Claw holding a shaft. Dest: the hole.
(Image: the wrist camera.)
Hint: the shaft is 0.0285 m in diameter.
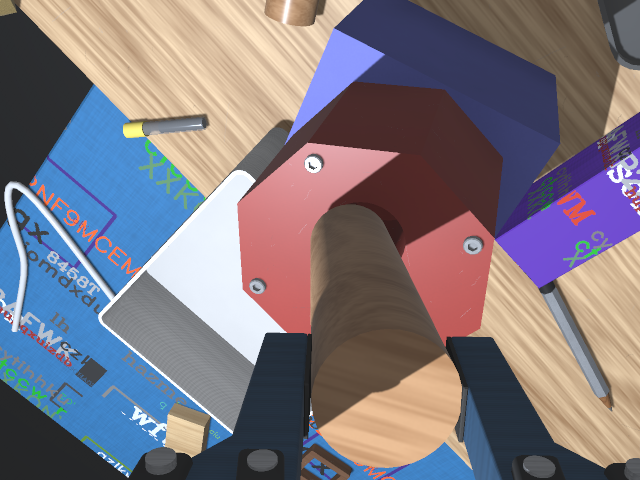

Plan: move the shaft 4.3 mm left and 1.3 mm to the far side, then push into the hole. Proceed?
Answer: No. That move goes the wrong way. Tilt the shaft's back end 9° left and 22° to the far side, pivoting on its tip. Move the shaft 4.3 mm right and 1.3 mm to the far side. Then push it straight in.
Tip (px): (349, 243)
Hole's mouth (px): (364, 239)
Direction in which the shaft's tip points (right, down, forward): [-0.02, -0.24, 0.97]
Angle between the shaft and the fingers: 6°
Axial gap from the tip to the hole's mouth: 8.6 mm
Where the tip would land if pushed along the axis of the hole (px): (355, 231)
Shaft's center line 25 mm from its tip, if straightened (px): (332, 280)
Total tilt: 23°
